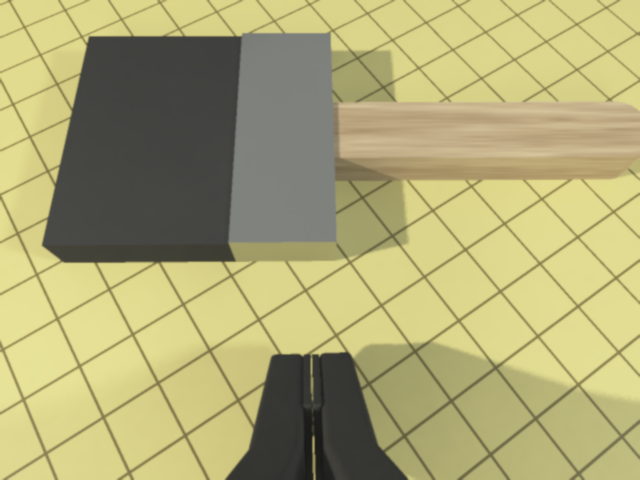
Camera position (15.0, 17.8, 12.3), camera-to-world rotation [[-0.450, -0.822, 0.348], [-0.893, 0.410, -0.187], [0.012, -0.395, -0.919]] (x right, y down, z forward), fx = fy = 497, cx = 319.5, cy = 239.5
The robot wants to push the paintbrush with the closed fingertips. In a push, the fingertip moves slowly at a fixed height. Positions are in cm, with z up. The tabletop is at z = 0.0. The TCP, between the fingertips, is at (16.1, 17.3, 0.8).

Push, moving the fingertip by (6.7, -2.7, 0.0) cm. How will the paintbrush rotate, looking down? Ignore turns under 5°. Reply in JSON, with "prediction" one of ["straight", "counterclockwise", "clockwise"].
{"prediction": "straight"}

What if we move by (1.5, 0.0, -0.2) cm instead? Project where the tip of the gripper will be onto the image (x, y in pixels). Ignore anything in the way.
(283, 332)

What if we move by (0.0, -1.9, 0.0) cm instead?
(386, 352)

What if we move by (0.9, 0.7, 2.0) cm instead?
(259, 352)
